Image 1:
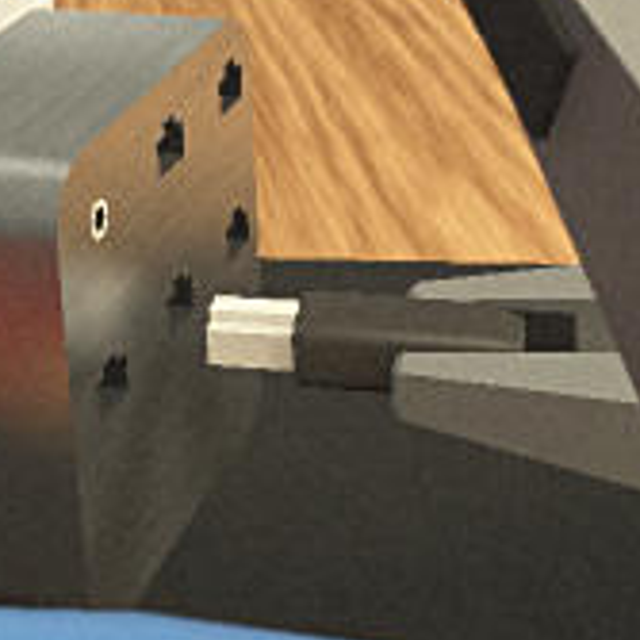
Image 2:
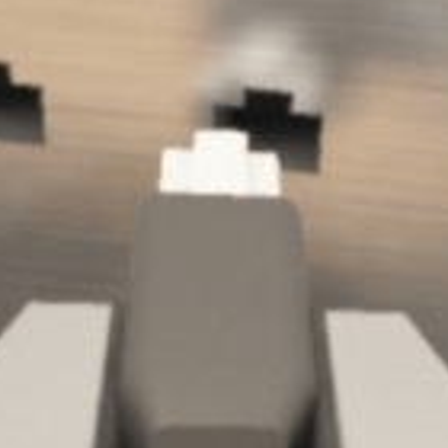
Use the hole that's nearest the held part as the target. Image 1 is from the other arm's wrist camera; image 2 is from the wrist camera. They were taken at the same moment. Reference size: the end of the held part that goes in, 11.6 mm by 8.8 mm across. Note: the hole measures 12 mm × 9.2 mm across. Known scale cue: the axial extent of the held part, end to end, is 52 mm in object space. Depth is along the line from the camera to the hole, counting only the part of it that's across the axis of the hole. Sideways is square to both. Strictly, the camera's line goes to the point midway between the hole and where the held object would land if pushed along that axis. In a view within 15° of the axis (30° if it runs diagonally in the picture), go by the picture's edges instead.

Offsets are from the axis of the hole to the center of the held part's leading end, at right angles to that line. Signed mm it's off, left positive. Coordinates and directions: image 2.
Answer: 3.4 mm

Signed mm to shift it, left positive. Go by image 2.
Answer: -3.4 mm

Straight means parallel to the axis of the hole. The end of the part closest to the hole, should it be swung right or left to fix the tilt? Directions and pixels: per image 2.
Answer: It should be swung right.

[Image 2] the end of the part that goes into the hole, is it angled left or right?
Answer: left

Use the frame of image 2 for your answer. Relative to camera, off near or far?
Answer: Far

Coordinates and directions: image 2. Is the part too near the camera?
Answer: No
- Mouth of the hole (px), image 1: (180, 305)
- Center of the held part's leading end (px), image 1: (213, 331)
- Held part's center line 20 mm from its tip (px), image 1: (329, 339)
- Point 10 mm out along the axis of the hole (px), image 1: (234, 312)
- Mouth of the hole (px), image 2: (267, 139)
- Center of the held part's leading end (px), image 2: (219, 180)
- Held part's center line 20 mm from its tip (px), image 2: (219, 272)
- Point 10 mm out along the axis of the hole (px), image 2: (255, 178)
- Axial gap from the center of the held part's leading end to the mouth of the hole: 7.6 mm
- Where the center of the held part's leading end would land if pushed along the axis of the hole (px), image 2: (230, 151)
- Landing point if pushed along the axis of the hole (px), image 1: (173, 325)

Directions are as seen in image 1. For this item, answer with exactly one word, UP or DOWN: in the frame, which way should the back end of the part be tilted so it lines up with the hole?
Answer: DOWN
